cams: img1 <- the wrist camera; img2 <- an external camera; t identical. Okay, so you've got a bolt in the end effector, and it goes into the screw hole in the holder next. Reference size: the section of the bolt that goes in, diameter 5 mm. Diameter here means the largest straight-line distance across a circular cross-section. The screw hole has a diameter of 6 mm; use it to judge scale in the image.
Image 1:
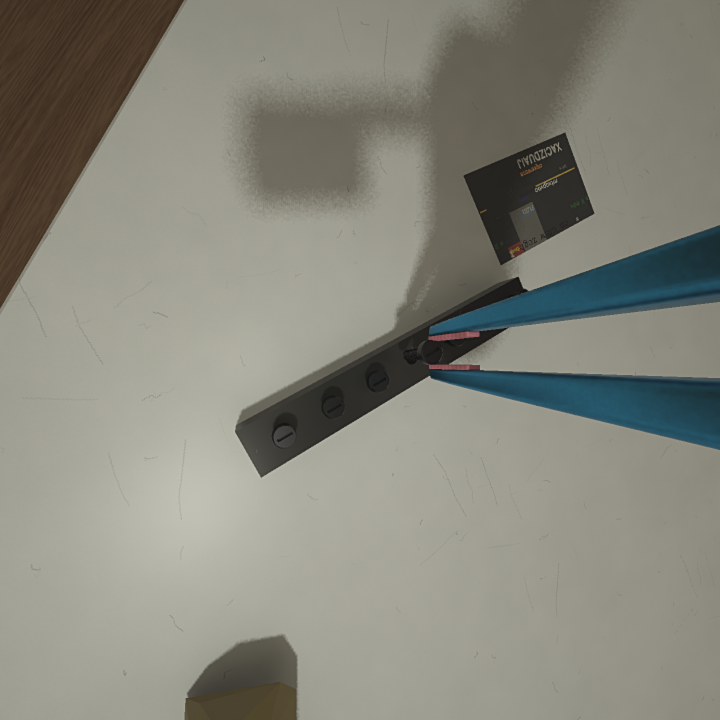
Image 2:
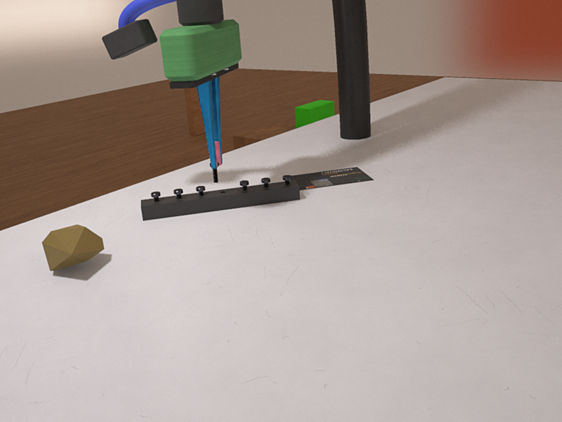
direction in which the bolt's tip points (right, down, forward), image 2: [0.05, 0.95, 0.31]
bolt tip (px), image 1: (407, 355)
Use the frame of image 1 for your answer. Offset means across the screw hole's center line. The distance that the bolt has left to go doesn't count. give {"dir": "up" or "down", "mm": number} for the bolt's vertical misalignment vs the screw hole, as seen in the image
{"dir": "up", "mm": 1}
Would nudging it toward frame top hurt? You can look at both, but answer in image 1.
Yes
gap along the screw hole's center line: 10 mm
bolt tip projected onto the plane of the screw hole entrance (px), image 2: (217, 191)
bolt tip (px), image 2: (216, 182)
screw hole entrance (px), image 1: (411, 358)
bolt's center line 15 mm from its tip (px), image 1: (425, 353)
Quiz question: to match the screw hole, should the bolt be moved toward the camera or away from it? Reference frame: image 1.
Away from it
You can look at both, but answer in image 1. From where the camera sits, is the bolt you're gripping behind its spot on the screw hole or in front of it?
In front
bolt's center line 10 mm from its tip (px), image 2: (215, 172)
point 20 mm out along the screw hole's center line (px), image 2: (221, 173)
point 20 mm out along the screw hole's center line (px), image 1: (434, 357)
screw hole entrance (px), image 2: (223, 192)
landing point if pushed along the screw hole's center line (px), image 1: (397, 355)
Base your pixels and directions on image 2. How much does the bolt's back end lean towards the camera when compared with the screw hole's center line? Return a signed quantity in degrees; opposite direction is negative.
-2
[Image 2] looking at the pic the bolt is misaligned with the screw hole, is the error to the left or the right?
to the left
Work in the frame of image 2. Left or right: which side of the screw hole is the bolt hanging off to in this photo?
left
